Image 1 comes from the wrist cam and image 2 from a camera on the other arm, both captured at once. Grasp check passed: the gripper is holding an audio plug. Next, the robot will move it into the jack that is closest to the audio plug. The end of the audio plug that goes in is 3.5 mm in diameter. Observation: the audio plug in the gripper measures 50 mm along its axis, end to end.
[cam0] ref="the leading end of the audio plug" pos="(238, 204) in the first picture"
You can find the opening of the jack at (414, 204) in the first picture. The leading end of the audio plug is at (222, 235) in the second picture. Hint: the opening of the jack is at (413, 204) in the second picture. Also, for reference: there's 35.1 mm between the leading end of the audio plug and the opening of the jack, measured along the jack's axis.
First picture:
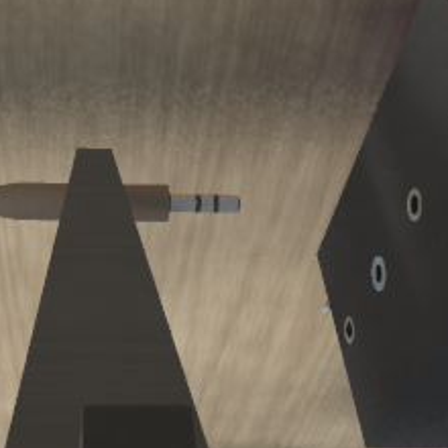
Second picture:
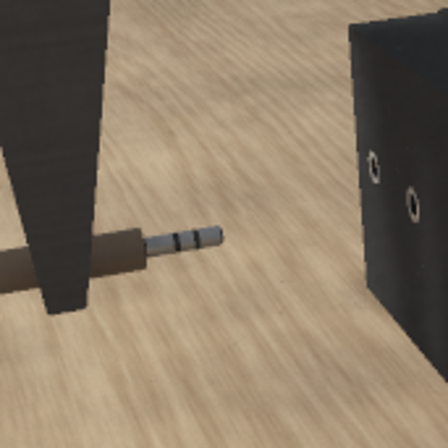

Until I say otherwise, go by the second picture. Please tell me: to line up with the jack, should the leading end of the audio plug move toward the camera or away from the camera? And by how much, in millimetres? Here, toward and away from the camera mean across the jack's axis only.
away, 0.3 mm
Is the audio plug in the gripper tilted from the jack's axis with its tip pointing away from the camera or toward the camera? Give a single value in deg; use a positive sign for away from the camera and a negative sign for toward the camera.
0
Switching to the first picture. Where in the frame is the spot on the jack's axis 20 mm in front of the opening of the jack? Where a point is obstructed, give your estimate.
(315, 203)
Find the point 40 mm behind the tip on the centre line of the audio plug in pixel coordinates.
(32, 201)
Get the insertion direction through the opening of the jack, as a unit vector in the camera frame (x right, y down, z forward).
[1.00, 0.02, 0.06]
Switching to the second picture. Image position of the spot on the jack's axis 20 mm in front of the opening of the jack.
(306, 223)
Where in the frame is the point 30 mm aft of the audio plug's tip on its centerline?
(48, 264)
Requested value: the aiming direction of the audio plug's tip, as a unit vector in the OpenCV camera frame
[0.96, -0.12, 0.26]
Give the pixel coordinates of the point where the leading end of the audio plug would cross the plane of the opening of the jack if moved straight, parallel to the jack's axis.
(413, 202)
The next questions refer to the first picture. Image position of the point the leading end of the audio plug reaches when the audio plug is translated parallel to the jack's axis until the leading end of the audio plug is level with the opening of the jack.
(415, 206)
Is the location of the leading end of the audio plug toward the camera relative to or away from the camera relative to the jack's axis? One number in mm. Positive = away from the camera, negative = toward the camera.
-0.3
